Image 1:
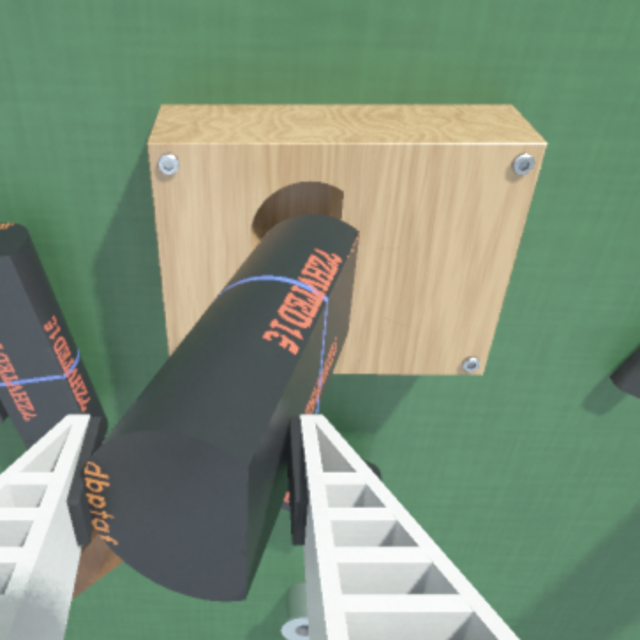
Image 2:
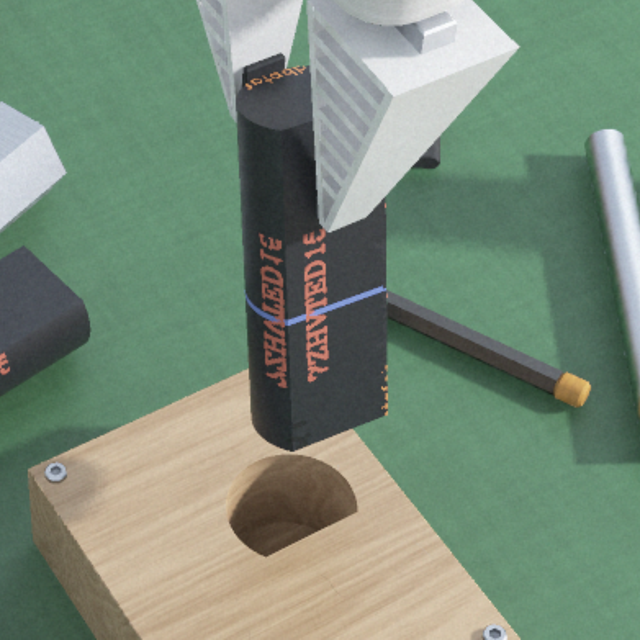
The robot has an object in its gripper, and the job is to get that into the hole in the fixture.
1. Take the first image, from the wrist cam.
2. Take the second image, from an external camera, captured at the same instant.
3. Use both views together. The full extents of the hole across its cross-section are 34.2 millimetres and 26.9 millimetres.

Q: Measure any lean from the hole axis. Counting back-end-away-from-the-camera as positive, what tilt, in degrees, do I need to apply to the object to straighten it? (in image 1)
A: 8 degrees
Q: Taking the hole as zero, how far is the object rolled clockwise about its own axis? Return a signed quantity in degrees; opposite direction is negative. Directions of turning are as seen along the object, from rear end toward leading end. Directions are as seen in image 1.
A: 0
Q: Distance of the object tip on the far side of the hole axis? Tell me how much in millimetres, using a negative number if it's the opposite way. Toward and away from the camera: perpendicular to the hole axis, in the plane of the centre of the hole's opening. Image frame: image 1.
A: -6.0
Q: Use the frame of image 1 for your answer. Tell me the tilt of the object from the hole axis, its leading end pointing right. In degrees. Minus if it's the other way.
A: +16
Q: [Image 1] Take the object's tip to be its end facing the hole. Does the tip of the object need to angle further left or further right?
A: Further left
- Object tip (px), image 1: [315, 279]
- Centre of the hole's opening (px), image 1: [307, 235]
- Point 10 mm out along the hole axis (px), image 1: [309, 252]
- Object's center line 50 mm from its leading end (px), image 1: [258, 386]
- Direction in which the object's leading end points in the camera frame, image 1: [0.30, -0.53, 0.79]
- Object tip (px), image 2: [319, 414]
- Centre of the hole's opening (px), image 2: [291, 507]
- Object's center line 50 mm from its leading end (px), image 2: [314, 240]
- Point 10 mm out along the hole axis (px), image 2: [293, 484]
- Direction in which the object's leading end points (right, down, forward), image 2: [0.05, 0.86, 0.51]
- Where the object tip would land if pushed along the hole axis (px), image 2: [311, 497]
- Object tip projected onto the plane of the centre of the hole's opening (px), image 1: [308, 217]
